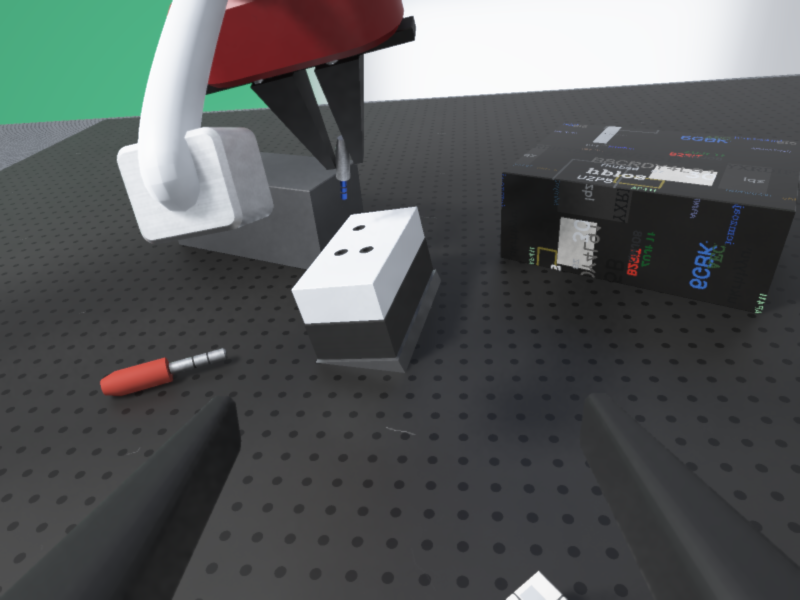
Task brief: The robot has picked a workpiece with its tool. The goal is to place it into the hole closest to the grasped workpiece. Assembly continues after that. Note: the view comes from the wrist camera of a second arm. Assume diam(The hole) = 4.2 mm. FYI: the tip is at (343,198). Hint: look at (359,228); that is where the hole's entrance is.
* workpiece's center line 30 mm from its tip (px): (342,150)
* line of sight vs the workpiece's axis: 54°
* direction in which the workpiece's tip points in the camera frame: [-0.05, 0.69, 0.72]
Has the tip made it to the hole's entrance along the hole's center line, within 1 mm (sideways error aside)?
no
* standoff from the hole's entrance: 21.2 mm
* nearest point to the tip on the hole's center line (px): (348,194)
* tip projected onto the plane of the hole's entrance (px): (354,232)
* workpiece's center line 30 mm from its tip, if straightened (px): (327,146)
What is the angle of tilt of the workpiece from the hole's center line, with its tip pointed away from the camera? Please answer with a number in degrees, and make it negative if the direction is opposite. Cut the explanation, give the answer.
19
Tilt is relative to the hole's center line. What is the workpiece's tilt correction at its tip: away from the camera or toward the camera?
The tip needs 19° toward the camera.
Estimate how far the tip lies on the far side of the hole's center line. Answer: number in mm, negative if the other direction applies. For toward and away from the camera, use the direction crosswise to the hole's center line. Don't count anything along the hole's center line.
-4.5
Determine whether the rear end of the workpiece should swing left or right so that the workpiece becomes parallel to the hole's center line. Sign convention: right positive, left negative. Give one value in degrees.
-13
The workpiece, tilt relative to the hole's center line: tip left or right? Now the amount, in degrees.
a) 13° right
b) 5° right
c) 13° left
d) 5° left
c
